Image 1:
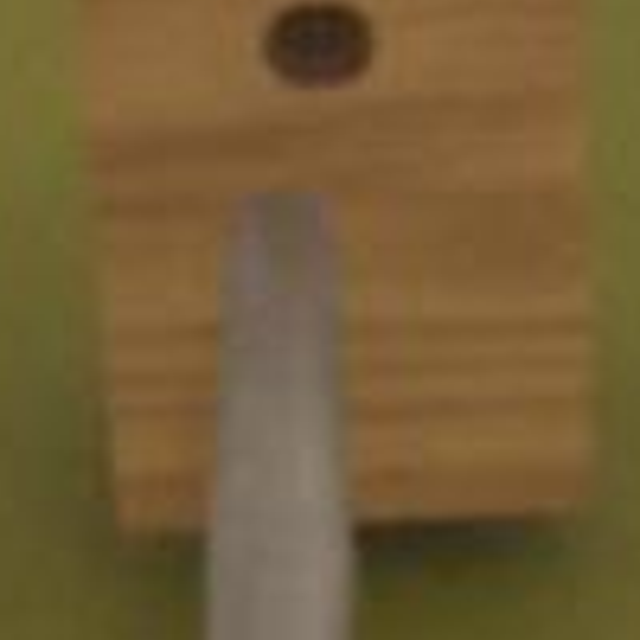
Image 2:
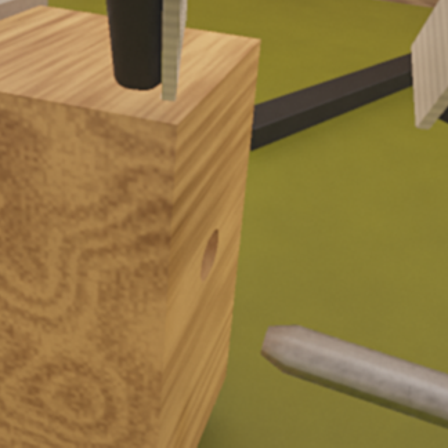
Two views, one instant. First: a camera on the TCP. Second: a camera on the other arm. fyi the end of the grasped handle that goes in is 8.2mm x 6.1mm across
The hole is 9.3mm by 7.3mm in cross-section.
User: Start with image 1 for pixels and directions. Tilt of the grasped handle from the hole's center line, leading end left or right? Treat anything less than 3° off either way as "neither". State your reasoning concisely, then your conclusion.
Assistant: Leading end at (282,209)
50 mm back along its center line: (280,551)
If it were straight, that would be at (269,472)
The difference has a component of 10.9 px right
At about 17.97 px/mm, that's 10.9 / 17.97 = 0.6 mm
Its back end leans asin(0.6 / 50) = 1° that way, so its leading end points left
So: neither

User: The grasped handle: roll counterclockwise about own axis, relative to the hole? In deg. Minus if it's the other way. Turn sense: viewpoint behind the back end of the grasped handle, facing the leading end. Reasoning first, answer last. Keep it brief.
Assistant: Across its leading end, its midline runs from (251,209) to (313,209)
Matched to the hole, that would run from (251,211) to (313,207)
So it's rolled about 4° clockwise
So: -4

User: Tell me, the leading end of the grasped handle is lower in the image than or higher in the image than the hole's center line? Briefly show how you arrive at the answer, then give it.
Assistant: Leading end at (282,209), hole at (319,45)
Gap along the axis ≈ 10.7 mm
Pushed straight in, it lands at (284,171)
Its miss has a component of 125.9 px down in the image
Scale that way ≈ 11.81 px/mm
Offset = 125.9 / 11.81 = 10.7 mm
So: lower

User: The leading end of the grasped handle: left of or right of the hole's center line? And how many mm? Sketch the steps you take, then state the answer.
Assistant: Leading end at (282,209), hole at (319,45)
Gap along the axis ≈ 10.7 mm
Pushed straight in, it lands at (284,171)
Its miss has a component of 35.7 px left
Scale that way ≈ 12.18 px/mm
Offset = 35.7 / 12.18 = 2.9 mm
So: 2.9 mm left

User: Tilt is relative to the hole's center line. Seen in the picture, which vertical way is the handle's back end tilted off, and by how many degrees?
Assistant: Down, 6°

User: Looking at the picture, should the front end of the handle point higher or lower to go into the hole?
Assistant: lower
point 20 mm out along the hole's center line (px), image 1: (320,105)
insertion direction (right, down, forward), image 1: [0.00, -0.28, 0.96]
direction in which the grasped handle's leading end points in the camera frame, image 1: [-0.01, -0.38, 0.93]
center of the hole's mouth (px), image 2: (209,254)
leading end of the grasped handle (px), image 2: (264,340)
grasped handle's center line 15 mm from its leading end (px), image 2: (360,372)
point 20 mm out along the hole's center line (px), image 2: (337,284)
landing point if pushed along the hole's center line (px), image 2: (198,323)

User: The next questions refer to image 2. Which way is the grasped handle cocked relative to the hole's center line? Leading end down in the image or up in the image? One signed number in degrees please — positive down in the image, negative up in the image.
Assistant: -4

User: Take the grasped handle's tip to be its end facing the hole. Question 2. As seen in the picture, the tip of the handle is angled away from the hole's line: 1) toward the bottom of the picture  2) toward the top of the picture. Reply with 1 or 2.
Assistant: 2
